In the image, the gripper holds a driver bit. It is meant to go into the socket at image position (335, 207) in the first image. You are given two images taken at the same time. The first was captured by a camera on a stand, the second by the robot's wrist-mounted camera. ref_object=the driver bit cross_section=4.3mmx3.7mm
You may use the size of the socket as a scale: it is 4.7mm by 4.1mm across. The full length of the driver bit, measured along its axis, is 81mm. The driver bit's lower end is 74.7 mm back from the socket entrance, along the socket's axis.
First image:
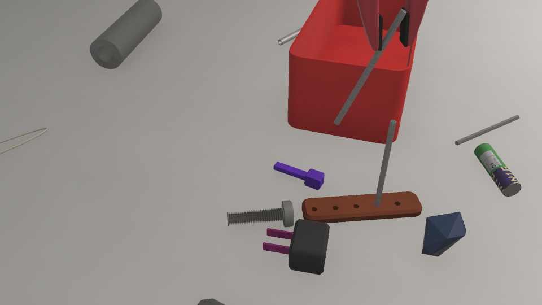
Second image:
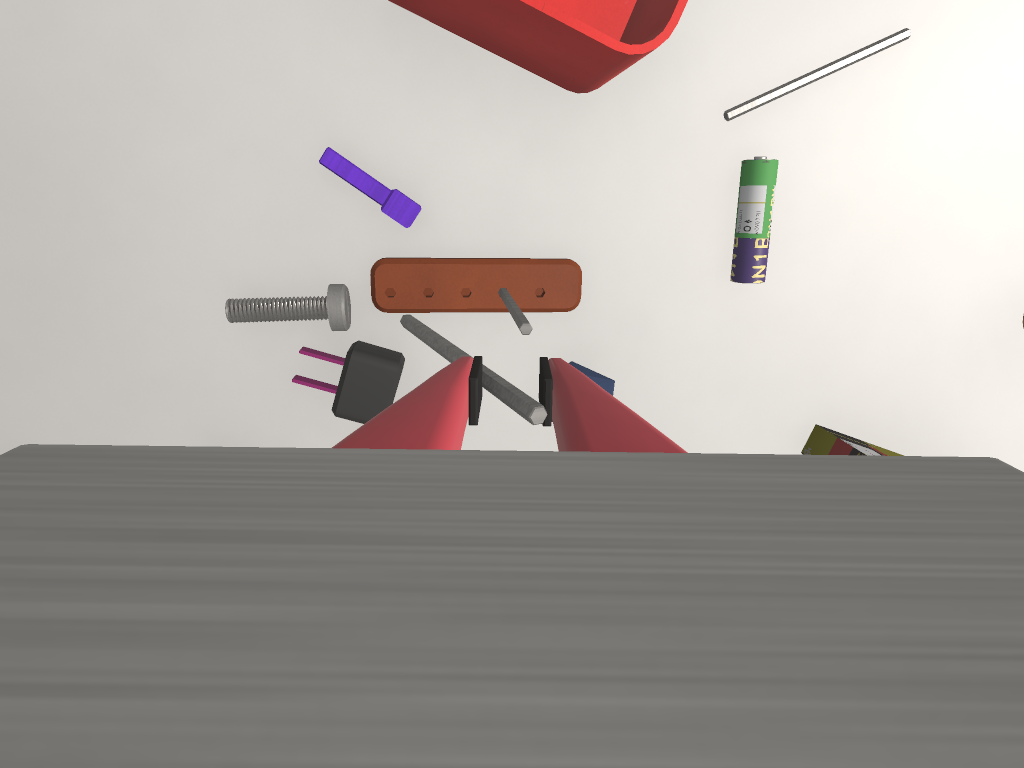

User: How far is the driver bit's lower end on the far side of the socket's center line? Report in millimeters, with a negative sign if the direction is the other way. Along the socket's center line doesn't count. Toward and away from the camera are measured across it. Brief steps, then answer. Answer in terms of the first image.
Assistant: Leading end at [336, 123], socket at [335, 207]
Gap along the axis ≈ 74.7 mm
Pushed straight in, it lands at [327, 205]
Its miss has a component of 1.2 px farther from the camera
Scale that way ≈ 0.97 px/mm
Offset = 1.2 / 0.97 = 1.2 mm
=> +1.2

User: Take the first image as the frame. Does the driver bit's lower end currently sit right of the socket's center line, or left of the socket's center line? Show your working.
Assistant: Leading end at [336, 123], socket at [335, 207]
Gap along the axis ≈ 74.7 mm
Pushed straight in, it lands at [327, 205]
Its miss has a component of 7.5 px left
Scale that way ≈ 1.37 px/mm
Offset = 7.5 / 1.37 = 5.5 mm
=> left

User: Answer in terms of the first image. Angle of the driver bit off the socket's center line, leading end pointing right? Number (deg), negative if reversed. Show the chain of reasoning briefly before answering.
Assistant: Leading end at [336, 123]
50 mm back along its center line: [375, 58]
If it were straight, that would be at [343, 52]
The difference has a component of 32.1 px right
At about 1.77 px/mm, that's 32.1 / 1.77 = 18.1 mm
Its back end leans asin(18.1 / 50) = 21° that way, so its leading end points left
=> -21
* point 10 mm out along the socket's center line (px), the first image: [336, 198]
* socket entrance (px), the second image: [428, 292]
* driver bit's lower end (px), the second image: [406, 320]
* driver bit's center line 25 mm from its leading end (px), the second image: [436, 341]
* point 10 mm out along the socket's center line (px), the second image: [427, 296]
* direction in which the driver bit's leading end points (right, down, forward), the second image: [-0.46, -0.31, 0.83]
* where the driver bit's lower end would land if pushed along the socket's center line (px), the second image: [416, 286]

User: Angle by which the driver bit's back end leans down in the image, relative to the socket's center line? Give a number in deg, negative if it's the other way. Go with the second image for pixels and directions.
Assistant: +4
